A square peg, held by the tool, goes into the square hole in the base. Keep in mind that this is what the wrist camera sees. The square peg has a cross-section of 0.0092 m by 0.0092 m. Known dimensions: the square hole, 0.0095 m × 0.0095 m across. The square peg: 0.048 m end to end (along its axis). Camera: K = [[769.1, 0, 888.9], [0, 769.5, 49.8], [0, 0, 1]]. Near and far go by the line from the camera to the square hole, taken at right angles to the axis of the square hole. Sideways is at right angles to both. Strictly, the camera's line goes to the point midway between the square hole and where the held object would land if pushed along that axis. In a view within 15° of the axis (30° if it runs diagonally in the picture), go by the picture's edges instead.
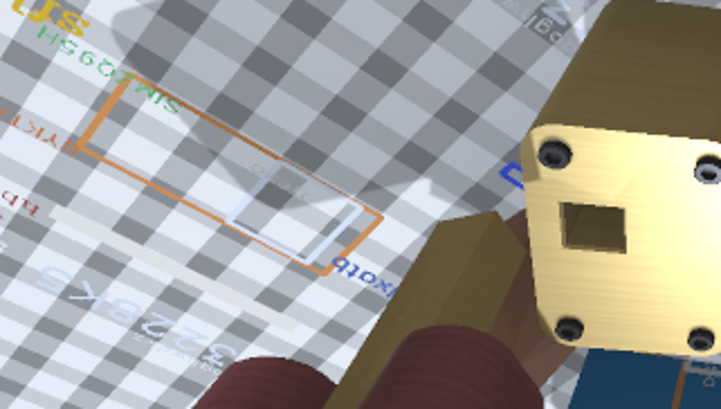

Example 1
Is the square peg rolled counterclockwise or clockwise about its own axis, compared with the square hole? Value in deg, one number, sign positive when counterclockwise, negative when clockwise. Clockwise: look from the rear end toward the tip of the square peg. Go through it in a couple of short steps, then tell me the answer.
Across its tip, its midline runs from [467, 214] to [499, 256]
Matched to the square hole, that would run from [480, 214] to [487, 256]
So it's rolled about 23° counterclockwise
Answer: 23
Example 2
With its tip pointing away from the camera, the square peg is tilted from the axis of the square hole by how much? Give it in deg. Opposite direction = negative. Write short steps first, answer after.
If it were straight, the square peg would be seen about 50° from end-on
It's seen about 52° from end-on
Its rear end leans 52 - 50 = 2° farther from the camera, so its tip points closer to the camera
Answer: -2
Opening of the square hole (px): [593, 228]
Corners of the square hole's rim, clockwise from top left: [561, 204], [622, 210], [623, 251], [565, 246]
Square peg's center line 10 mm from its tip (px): [454, 289]
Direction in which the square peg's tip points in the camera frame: [-0.03, -0.55, 0.83]
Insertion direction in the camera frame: [-0.03, -0.52, 0.85]
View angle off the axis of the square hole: 47°
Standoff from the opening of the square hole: 9.2 mm
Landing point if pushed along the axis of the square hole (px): [508, 194]
